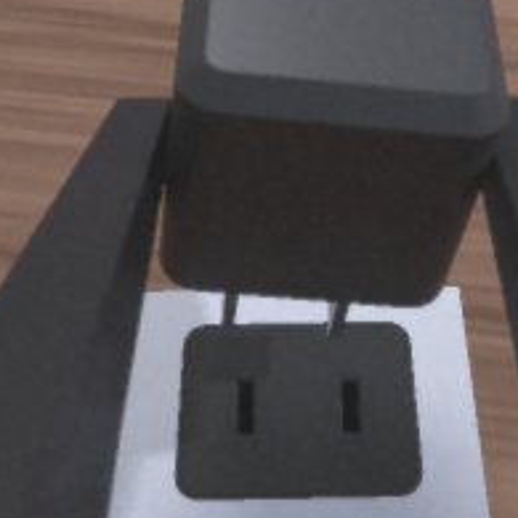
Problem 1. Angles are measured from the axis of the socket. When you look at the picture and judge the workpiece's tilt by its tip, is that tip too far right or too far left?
The tip is too far left.
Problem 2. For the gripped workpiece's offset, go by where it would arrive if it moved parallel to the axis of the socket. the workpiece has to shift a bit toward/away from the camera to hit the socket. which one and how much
toward, 7.4 mm
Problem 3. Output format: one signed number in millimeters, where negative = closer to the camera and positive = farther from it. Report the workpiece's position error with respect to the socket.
7.4
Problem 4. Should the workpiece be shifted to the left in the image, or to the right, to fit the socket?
It should be shifted to the right.
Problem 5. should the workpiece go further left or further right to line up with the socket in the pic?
further right
